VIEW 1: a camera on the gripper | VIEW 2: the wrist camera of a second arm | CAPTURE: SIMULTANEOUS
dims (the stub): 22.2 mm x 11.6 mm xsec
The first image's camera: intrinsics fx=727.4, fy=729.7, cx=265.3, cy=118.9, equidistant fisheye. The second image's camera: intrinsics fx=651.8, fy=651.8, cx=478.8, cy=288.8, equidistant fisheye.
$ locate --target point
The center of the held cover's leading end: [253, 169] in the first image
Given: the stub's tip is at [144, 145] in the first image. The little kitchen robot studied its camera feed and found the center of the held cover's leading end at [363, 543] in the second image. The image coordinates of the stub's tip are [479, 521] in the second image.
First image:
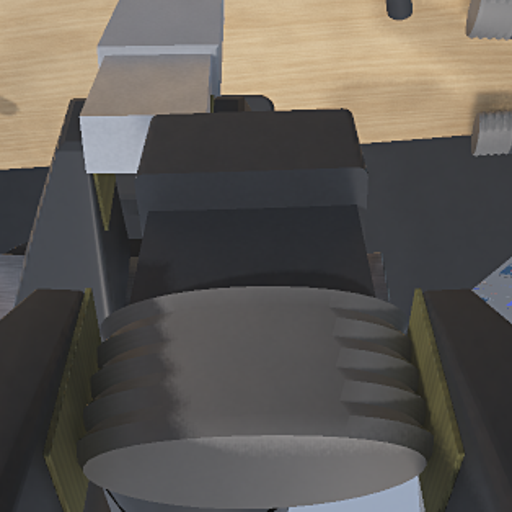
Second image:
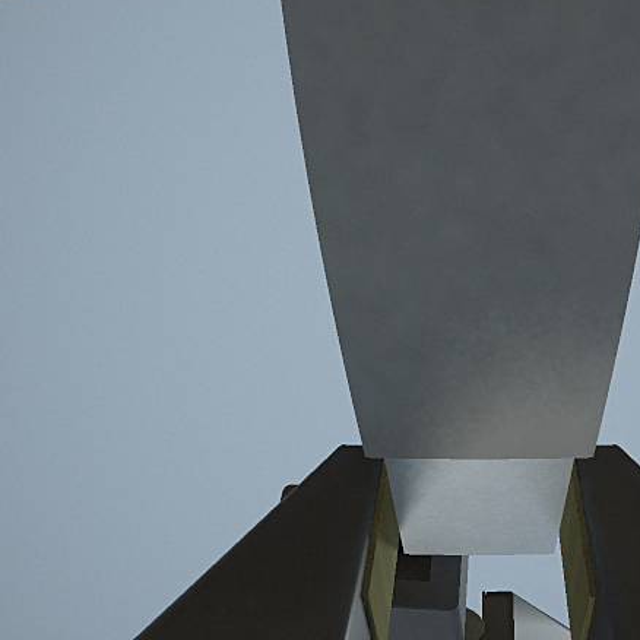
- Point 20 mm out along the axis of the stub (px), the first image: [130, 208]
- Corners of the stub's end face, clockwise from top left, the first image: [79, 116], [206, 114], [208, 173], [86, 173]
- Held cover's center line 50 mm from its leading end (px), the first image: [253, 406]
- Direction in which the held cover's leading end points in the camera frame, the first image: [-0.01, -0.47, 0.88]
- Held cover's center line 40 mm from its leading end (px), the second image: [395, 626]
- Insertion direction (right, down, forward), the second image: [0.00, -0.75, -0.66]
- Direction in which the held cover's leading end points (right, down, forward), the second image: [-0.03, -0.76, -0.65]
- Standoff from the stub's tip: 8.0 mm
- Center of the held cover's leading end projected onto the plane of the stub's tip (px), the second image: [355, 521]
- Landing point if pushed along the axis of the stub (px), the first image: [252, 146]
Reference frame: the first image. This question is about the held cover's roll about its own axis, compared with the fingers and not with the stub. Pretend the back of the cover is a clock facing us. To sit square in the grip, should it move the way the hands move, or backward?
It should move the way the hands move, 2°.
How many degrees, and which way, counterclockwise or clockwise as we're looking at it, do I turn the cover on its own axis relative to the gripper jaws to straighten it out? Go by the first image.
2 degrees clockwise
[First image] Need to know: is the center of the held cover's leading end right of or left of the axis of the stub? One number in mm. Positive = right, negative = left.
+19.0
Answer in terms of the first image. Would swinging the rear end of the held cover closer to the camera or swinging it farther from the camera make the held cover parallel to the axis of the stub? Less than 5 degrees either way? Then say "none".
none
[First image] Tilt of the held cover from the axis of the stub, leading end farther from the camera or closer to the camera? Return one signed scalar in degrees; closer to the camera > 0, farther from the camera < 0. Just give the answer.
+1
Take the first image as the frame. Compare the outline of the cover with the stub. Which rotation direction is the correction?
Clockwise
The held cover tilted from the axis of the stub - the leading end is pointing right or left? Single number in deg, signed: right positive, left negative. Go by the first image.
+1
